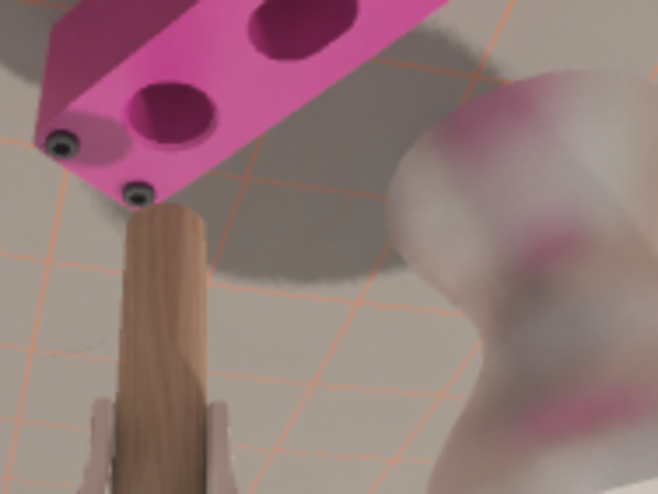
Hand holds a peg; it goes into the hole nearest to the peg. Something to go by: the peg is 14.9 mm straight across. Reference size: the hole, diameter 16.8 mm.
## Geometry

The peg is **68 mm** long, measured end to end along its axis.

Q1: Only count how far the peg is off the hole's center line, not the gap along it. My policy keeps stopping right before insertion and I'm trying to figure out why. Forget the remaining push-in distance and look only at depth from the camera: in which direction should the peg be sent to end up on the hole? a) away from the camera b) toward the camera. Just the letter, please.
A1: b
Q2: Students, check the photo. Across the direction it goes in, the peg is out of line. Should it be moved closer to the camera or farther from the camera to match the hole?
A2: Closer
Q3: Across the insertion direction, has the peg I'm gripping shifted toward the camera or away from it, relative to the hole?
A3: It has shifted away from the camera.
